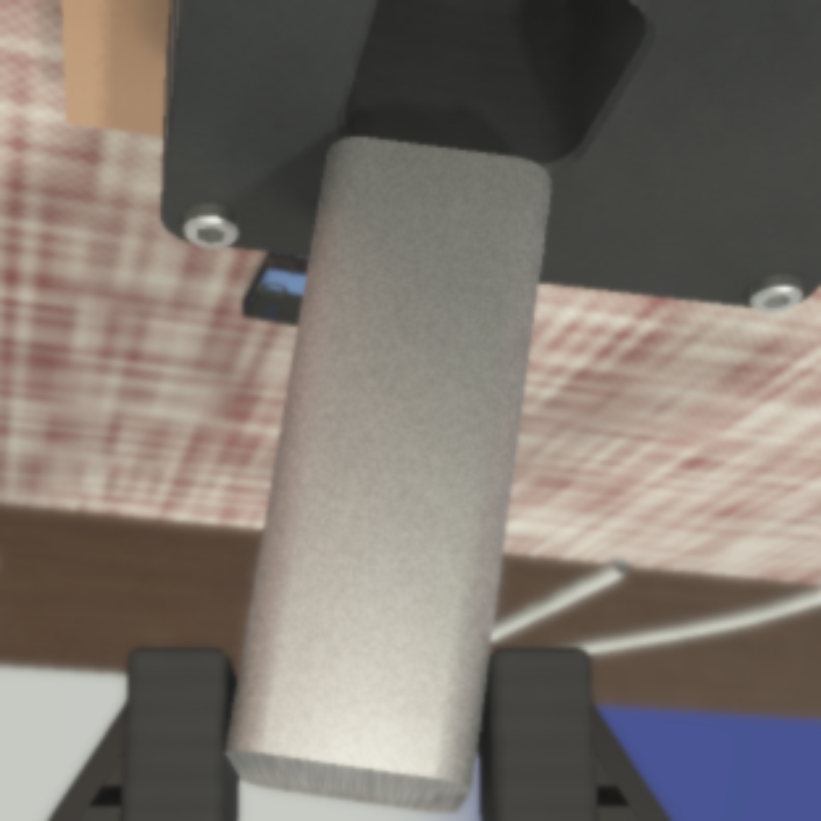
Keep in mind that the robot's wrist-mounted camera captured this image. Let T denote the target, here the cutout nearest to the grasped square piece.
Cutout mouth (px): [487, 84]
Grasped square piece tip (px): [434, 216]
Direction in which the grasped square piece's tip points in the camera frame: [0.15, -0.97, 0.19]
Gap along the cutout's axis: 3.5 mm
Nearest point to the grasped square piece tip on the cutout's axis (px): [487, 118]

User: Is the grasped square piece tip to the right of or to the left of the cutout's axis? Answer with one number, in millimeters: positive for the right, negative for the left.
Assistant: -5.3

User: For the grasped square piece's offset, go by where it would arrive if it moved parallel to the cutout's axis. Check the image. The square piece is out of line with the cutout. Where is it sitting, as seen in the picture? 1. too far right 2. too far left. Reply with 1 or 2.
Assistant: 2

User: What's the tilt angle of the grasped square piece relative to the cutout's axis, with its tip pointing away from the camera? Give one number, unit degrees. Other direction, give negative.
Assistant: 2

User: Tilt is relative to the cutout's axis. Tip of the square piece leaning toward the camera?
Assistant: No

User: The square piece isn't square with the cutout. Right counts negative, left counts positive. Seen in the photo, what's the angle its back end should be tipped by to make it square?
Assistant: -8°

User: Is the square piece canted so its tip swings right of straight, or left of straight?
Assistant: Right

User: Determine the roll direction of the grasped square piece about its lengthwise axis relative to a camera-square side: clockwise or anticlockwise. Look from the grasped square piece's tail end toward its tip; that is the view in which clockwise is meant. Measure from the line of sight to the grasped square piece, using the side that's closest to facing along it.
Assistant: Anticlockwise

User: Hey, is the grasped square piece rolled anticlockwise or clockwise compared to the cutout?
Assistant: Anticlockwise

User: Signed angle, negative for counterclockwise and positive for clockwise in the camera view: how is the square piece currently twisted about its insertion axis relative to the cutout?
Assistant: -12°

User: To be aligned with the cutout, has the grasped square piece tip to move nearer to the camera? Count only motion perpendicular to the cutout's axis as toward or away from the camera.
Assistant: Yes

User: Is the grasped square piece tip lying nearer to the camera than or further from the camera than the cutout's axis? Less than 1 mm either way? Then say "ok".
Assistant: Further
